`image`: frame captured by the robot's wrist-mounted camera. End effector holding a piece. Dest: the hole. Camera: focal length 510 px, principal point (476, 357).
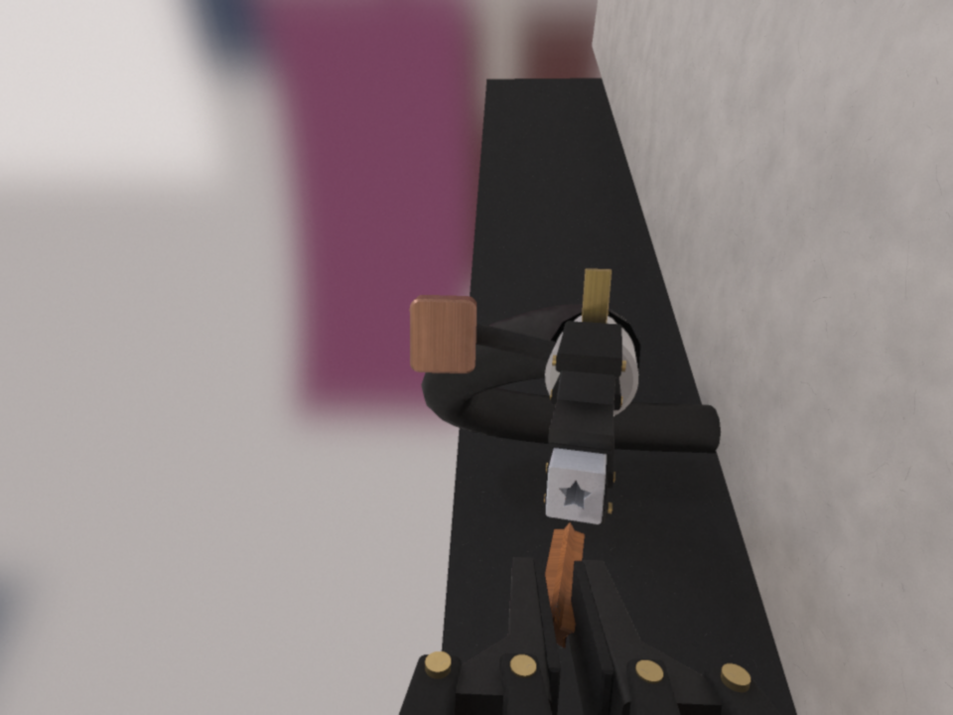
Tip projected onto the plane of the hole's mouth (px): (571, 515)
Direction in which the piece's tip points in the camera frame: [0.26, -0.23, 0.94]
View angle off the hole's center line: 29°
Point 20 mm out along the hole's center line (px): (570, 528)
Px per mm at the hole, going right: 3.1
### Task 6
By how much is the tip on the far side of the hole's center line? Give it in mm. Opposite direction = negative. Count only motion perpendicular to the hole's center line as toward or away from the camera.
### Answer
7.4
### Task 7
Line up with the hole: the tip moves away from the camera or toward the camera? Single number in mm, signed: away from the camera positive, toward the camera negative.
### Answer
-7.4
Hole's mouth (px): (574, 495)
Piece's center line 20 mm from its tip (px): (562, 575)
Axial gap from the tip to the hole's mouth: 11.7 mm
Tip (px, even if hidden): (569, 535)
